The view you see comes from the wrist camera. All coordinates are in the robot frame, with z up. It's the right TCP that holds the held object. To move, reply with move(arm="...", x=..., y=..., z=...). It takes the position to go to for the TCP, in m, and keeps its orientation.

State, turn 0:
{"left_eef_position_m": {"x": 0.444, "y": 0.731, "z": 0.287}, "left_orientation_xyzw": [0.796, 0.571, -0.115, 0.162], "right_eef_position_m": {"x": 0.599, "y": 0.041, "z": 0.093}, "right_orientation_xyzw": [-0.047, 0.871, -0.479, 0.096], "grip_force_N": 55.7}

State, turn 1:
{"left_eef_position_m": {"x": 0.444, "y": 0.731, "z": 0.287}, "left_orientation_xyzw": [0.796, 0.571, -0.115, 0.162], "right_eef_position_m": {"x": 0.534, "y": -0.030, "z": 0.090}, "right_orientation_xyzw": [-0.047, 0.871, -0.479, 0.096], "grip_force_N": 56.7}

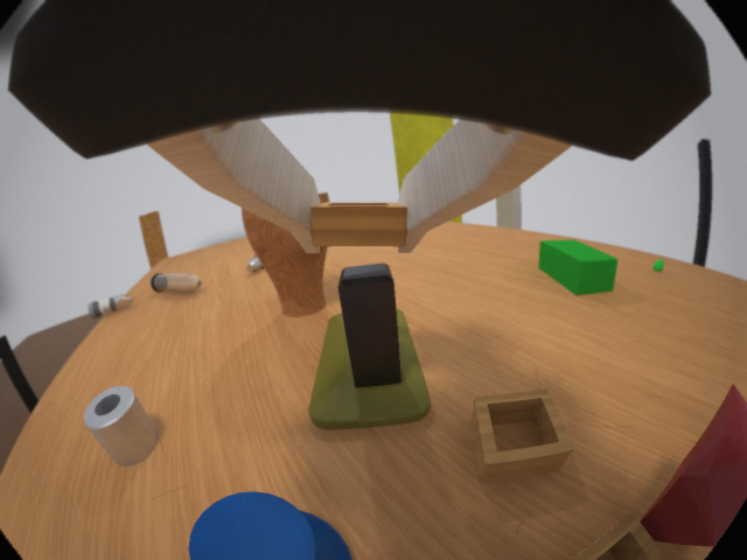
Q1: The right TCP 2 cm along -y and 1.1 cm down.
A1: move(arm="right", x=0.534, y=-0.050, z=0.079)
